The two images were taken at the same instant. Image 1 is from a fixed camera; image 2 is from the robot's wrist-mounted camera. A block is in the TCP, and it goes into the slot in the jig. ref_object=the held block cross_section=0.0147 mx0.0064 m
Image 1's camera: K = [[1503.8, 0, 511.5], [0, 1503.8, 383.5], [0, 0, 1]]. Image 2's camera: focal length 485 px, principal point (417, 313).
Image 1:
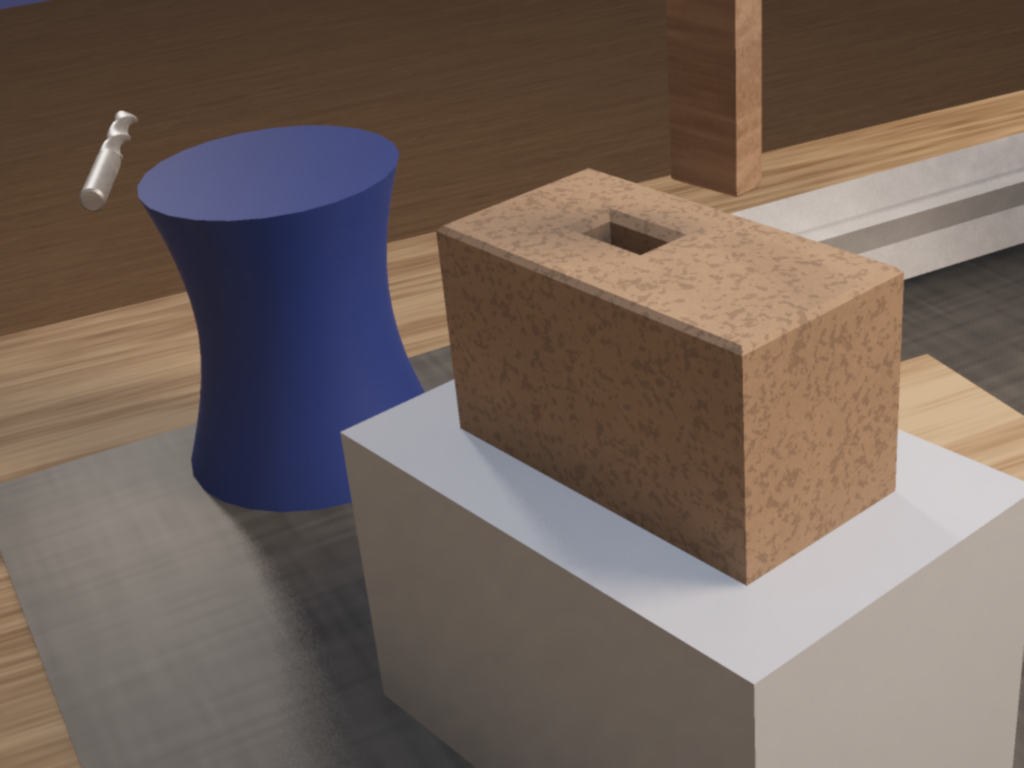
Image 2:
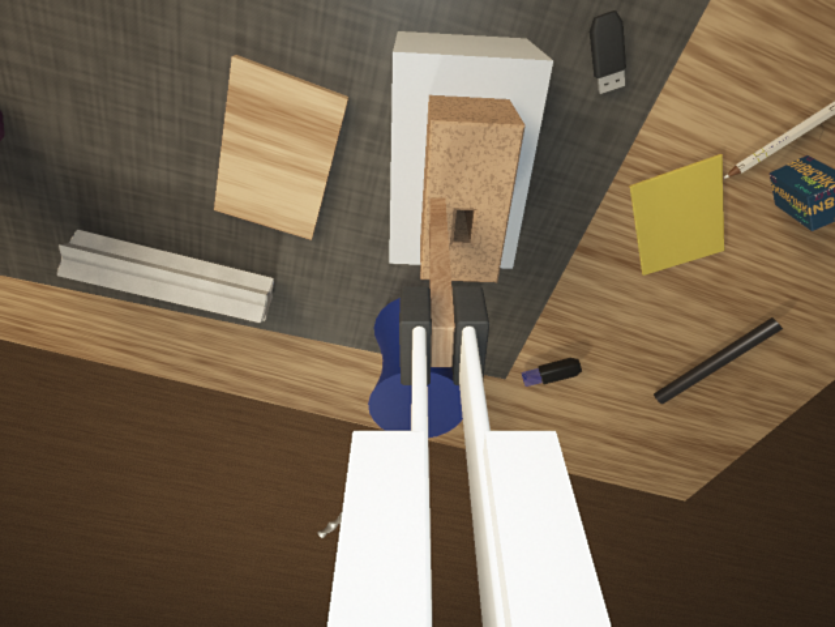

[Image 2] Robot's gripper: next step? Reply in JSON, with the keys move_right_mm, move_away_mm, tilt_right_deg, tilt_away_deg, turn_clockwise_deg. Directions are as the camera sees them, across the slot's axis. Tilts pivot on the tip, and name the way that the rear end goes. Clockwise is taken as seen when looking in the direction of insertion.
{"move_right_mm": 10.7, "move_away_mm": 12.1, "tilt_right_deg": 1, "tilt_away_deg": 0, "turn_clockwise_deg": 3}
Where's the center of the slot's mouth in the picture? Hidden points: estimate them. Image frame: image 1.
(624, 230)
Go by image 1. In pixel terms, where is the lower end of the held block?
(715, 183)
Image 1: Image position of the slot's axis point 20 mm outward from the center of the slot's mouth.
(618, 120)
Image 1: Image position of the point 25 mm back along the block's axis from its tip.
(713, 39)
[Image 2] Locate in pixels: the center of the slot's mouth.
(463, 228)
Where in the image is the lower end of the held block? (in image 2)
(437, 214)
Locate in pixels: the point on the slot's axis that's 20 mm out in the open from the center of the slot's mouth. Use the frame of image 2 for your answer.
(467, 250)
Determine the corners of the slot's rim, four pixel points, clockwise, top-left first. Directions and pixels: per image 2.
(456, 211), (474, 212), (470, 244), (453, 243)
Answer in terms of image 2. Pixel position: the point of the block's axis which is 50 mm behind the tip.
(439, 278)
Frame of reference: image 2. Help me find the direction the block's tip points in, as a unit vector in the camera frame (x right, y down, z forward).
[0.02, -0.60, 0.80]
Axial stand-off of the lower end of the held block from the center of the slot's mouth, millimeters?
7.0 mm
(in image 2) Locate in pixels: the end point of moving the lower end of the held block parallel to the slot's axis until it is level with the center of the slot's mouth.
(436, 207)
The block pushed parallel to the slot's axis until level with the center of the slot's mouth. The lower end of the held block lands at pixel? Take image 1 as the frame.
(716, 221)
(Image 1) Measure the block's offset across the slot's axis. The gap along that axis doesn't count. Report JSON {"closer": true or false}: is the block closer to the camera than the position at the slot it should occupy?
{"closer": false}
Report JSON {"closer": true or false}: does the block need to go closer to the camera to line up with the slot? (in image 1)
{"closer": true}
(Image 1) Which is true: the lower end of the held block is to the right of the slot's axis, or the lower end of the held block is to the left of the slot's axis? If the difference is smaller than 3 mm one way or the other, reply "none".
Right
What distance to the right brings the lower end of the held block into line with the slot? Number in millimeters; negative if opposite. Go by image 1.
-16.0
